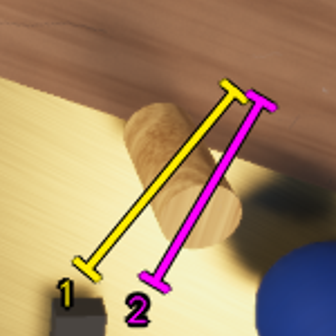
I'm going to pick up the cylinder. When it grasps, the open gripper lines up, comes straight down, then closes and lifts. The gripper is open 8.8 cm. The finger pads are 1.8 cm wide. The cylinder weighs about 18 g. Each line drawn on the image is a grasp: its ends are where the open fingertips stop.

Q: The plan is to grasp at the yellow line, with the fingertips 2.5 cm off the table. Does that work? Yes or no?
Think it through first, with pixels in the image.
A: Open fingertips: [86, 269] and [234, 91]
Way in: clear.
The fingers overlap it by 3.1 cm from their tips.
Width at the pads: 2.5 cm
Once gripped, the pads press on it head-on.
Weight: about 18 g
Center of mass: [177, 172], 0.2 cm horizontally from the middle of where it's gripped
The pads can hold that.
Answer: Yes
